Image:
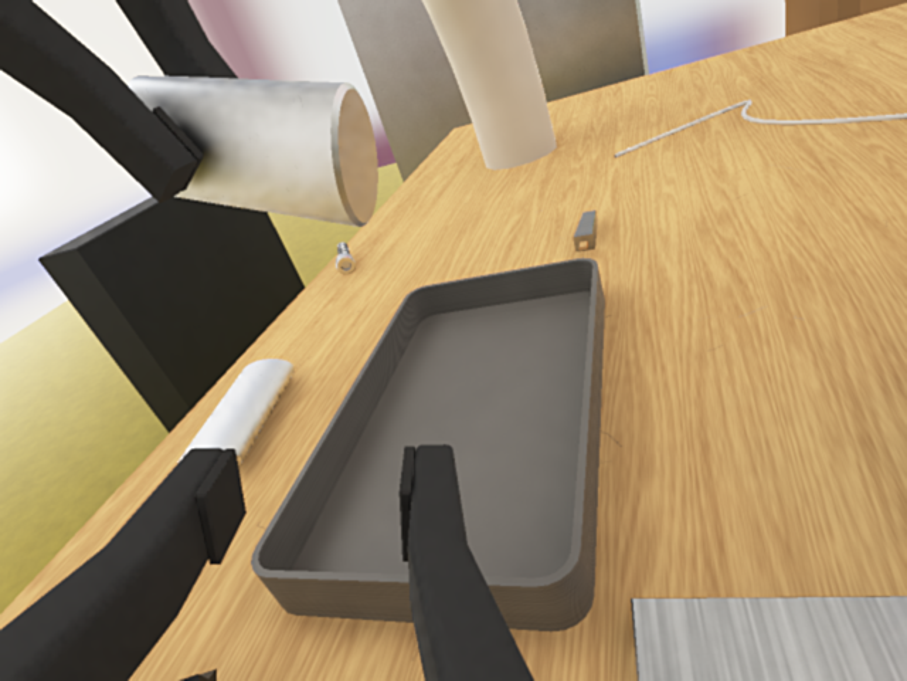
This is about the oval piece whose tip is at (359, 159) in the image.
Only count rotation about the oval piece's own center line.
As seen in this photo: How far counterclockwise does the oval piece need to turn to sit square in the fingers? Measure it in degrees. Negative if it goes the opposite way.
6
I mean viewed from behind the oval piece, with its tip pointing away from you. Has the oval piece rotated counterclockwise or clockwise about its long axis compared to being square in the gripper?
counterclockwise
